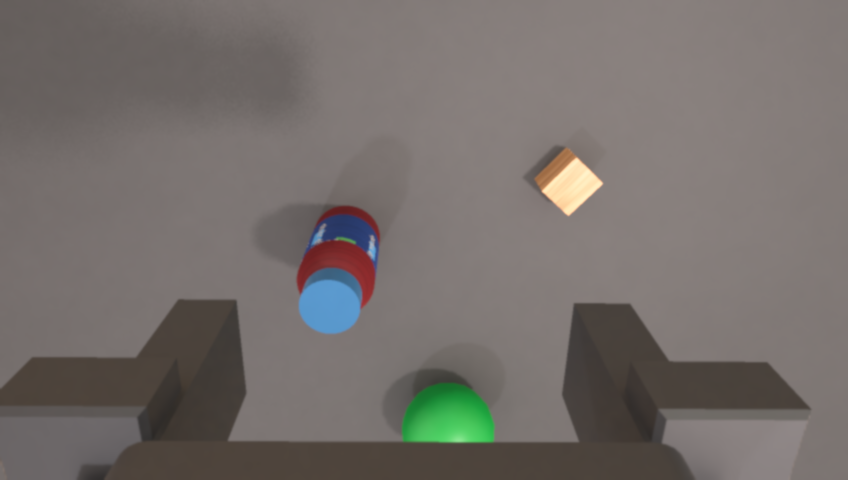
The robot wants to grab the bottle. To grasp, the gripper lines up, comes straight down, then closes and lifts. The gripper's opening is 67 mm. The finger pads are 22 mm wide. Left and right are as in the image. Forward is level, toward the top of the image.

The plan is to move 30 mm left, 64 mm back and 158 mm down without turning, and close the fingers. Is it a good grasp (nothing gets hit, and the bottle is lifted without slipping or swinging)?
Yes

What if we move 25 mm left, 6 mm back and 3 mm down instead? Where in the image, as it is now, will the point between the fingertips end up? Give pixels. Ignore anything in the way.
(289, 363)

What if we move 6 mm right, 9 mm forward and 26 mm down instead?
(431, 255)

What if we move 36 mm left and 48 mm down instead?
(276, 253)

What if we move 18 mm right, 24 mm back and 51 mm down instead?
(467, 322)

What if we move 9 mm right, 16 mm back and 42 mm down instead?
(440, 313)

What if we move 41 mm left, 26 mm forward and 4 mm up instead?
(179, 239)

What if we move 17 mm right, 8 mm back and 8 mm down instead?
(480, 358)
